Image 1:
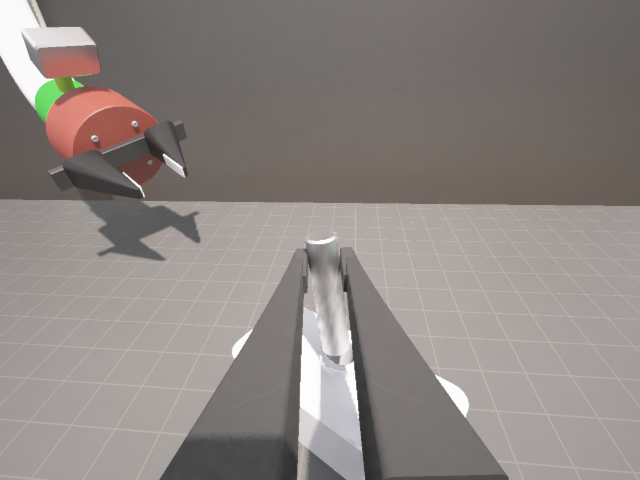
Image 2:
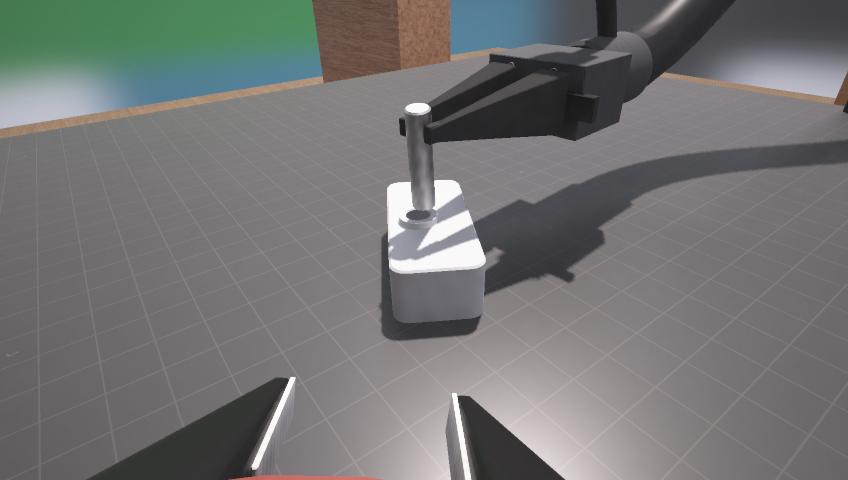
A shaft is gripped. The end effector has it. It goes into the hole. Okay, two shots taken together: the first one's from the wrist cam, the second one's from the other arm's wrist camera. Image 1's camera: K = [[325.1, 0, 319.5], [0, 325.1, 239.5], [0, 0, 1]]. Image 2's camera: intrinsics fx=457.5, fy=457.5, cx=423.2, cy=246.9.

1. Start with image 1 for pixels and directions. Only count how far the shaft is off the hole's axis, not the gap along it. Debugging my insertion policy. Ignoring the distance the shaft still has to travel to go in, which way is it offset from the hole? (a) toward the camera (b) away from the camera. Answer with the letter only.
a

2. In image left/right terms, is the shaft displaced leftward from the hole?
Yes

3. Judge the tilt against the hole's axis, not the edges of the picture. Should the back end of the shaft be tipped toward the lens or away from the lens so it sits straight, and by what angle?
Toward the lens, 7°

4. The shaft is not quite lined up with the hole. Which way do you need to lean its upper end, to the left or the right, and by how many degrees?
To the right, 6°
